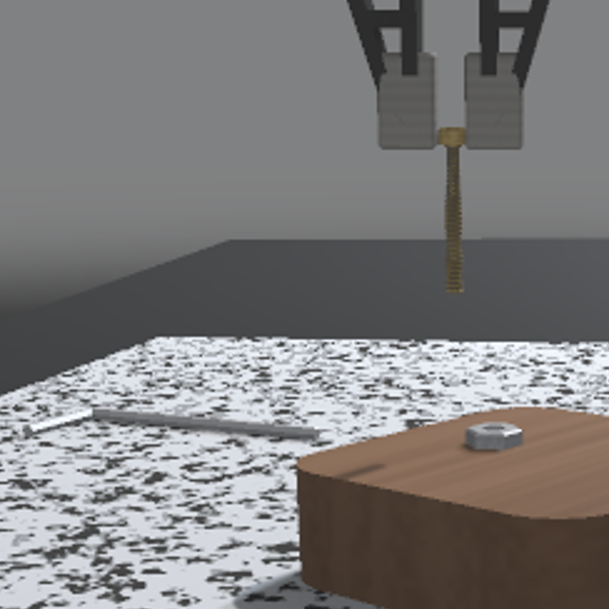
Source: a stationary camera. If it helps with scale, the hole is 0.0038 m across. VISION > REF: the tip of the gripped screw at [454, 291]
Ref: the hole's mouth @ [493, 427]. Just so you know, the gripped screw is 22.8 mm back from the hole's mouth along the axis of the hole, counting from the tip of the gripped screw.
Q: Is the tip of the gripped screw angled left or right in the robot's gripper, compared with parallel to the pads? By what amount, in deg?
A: 0 degrees

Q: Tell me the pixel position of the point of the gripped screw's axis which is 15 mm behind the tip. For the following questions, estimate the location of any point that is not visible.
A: [453, 198]

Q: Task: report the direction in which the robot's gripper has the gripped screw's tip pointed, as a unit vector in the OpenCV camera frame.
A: [0.00, 0.96, 0.28]

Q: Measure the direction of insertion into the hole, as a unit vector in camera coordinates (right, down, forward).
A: [0.01, 0.97, 0.24]

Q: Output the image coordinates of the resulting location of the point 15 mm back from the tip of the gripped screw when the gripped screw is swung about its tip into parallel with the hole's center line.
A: [452, 198]

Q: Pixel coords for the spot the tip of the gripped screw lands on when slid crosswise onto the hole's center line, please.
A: [492, 291]

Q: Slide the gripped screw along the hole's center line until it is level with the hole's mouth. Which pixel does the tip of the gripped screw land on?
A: [456, 428]
